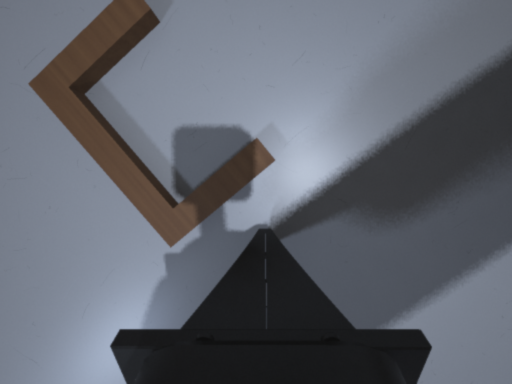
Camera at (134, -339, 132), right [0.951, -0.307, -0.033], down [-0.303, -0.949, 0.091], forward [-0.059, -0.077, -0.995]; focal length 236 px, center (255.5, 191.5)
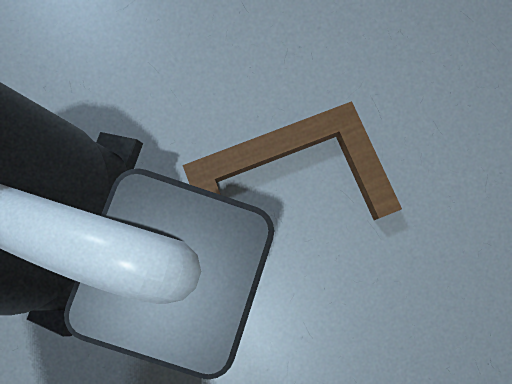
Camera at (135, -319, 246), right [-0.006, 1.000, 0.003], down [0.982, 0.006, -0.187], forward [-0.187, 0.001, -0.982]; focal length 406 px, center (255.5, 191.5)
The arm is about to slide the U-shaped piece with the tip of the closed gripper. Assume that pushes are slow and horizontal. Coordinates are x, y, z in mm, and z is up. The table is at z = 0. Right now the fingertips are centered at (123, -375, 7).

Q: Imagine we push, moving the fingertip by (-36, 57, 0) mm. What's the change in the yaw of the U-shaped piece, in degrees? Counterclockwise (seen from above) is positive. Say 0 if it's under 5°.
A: 0

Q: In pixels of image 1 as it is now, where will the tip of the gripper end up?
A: (167, 158)

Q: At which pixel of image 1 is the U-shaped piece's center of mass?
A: (142, 136)
